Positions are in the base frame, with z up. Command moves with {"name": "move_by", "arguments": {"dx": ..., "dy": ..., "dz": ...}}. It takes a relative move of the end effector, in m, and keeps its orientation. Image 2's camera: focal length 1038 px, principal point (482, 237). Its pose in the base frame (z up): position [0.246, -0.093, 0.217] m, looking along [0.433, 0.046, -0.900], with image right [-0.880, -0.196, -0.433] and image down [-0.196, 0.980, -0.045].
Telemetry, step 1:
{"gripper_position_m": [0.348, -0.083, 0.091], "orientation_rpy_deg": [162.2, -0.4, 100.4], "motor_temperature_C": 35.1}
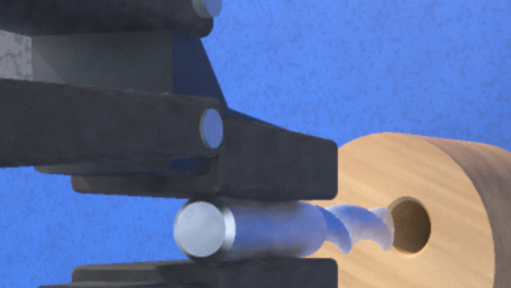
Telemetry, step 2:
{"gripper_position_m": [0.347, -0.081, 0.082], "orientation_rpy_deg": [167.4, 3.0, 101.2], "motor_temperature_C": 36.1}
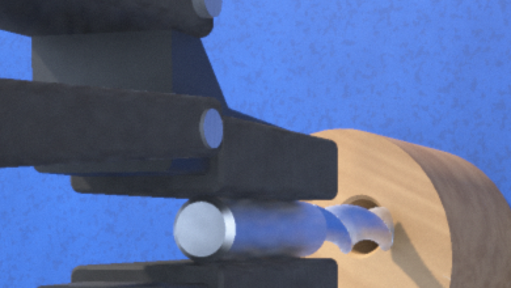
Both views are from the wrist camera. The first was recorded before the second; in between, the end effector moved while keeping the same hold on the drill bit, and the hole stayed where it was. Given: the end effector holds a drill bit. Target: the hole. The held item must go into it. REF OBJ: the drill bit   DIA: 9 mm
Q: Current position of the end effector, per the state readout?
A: [0.347, -0.081, 0.082]
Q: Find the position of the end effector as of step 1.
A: [0.348, -0.083, 0.091]
